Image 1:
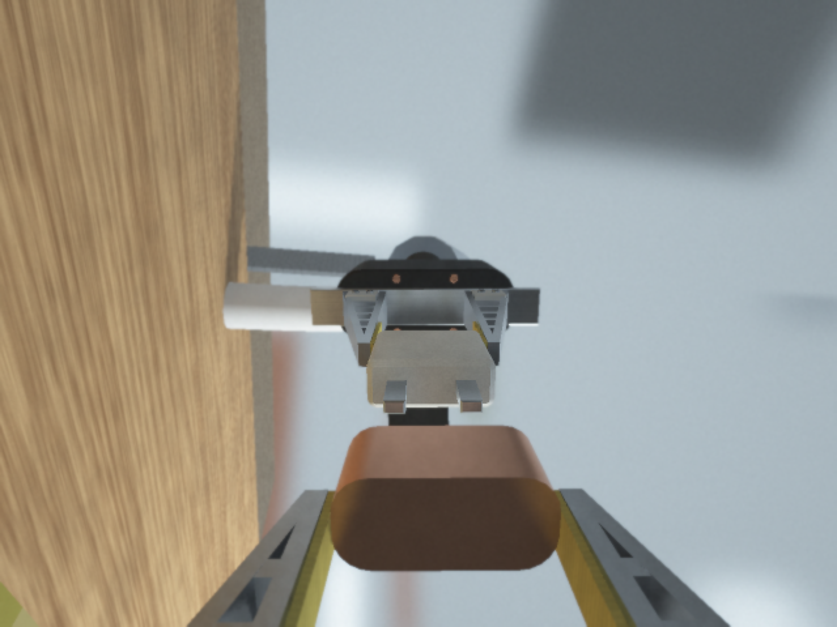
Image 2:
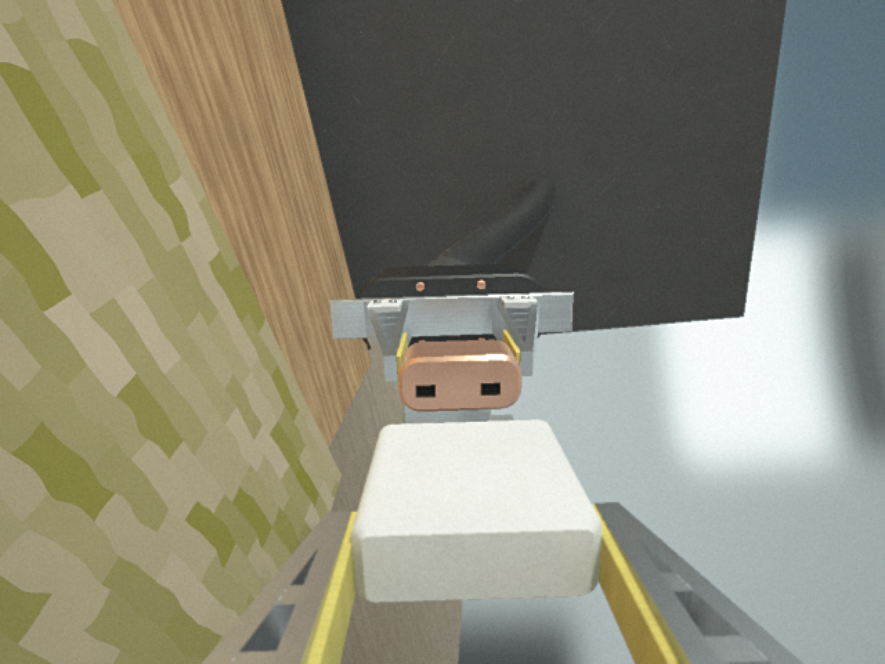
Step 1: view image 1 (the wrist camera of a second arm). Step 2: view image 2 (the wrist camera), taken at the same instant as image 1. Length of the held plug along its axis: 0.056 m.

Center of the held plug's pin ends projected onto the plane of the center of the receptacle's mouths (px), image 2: (458, 390)
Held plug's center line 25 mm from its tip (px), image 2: (466, 467)
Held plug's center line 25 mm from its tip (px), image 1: (430, 376)
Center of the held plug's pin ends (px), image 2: (461, 421)
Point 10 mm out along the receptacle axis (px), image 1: (434, 433)
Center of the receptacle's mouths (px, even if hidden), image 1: (436, 454)
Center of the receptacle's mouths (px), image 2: (458, 390)
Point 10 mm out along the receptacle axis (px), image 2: (459, 401)
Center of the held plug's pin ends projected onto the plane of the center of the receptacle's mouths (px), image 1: (436, 454)
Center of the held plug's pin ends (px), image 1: (433, 407)
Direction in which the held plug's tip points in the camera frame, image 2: [-0.01, -0.23, 0.97]
